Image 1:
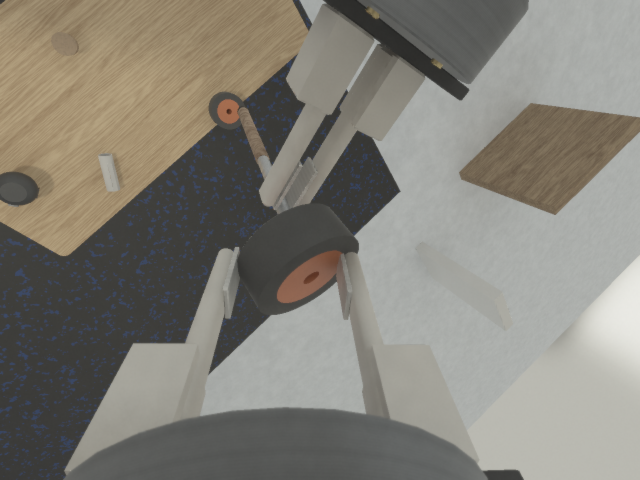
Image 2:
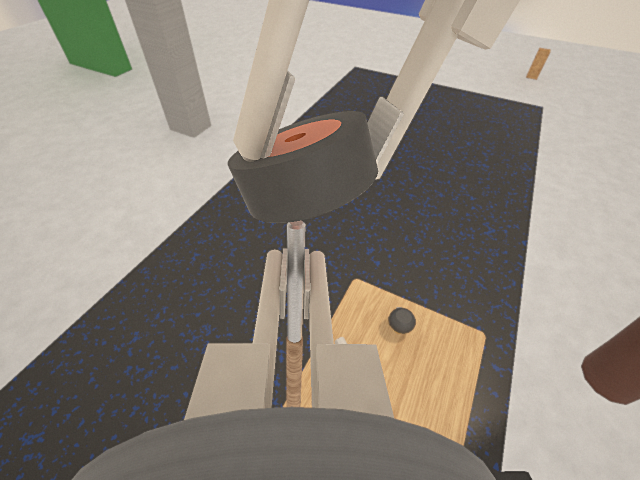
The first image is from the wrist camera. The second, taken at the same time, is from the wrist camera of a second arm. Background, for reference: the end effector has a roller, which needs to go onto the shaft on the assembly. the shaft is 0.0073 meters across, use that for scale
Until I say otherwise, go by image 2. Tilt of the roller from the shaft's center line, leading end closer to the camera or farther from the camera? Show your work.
Leading end at (312, 188)
10 mm back along its center line: (304, 163)
If it were straight, that would be at (313, 162)
The difference has a component of 0.4 px farther from the camera
At about 0.99 px/mm, that's 0.4 / 0.99 = 0.4 mm
Its tail end leans asin(0.4 / 10) = 2° that way, so its leading end points closer to the camera
=> Closer

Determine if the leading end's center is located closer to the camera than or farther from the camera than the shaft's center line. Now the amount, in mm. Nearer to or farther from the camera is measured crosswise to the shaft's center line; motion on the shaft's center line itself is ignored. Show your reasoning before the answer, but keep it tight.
Image 2: leading end at (312, 188), shaft at (296, 222)
Image 1: leading end at (287, 244), shaft at (290, 226)
Let g be the gap along the axis, d the offset away from image 2's camera, and s the offset to the right in image 2
s ≈ 6.0 mm
In image 2 it looks 13.1 mm out along the axis: 0.86 g + 0.51 d - 0.01 s = 13.1
In image 1 it looks -4.2 mm across the axis (right is positive): -0.72 d - 0.69 s = -4.2
Solving: g = 15.3 mm, d = 0.1 mm
=> 0.1 mm farther

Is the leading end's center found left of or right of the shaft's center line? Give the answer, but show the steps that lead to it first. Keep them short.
Leading end at (312, 188), shaft at (296, 222)
Gap along the axis ≈ 15.2 mm
Pushed straight on, it lands at (311, 222)
Its miss has a component of 14.9 px right
Scale that way ≈ 2.49 px/mm
Offset = 14.9 / 2.49 = 6.0 mm
=> Right

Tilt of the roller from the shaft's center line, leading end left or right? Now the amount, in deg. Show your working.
Leading end at (312, 188)
10 mm back along its center line: (304, 163)
If it were straight, that would be at (313, 162)
The difference has a component of 9.5 px left
At about 2.76 px/mm, that's 9.5 / 2.76 = 3.4 mm
Its tail end leans asin(3.4 / 10) = 20° that way, so its leading end points right
=> 20° right
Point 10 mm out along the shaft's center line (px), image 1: (295, 239)
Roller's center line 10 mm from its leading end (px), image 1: (299, 260)
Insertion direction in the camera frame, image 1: [-0.32, -0.64, 0.70]
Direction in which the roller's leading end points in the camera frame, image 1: [-0.55, -0.71, 0.44]
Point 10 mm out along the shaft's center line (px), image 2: (296, 200)
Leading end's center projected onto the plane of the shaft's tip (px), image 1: (279, 223)

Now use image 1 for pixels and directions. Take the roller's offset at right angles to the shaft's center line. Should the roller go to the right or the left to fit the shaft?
It should go to the right.
